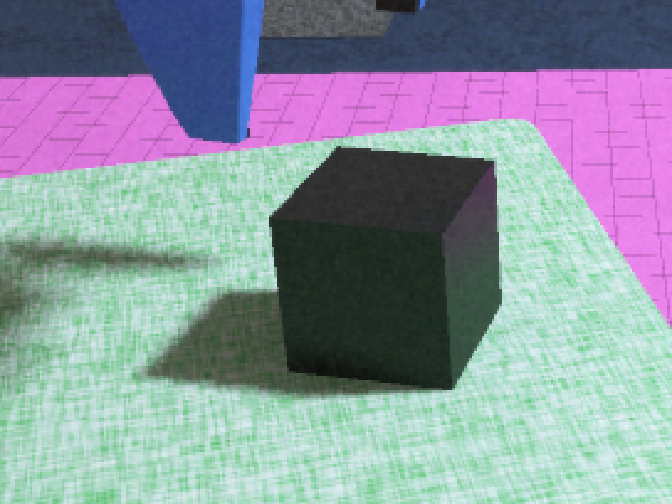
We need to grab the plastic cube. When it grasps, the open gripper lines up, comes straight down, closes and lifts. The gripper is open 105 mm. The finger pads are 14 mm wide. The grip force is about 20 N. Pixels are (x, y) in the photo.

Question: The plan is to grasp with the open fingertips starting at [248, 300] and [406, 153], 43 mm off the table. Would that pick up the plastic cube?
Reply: Yes
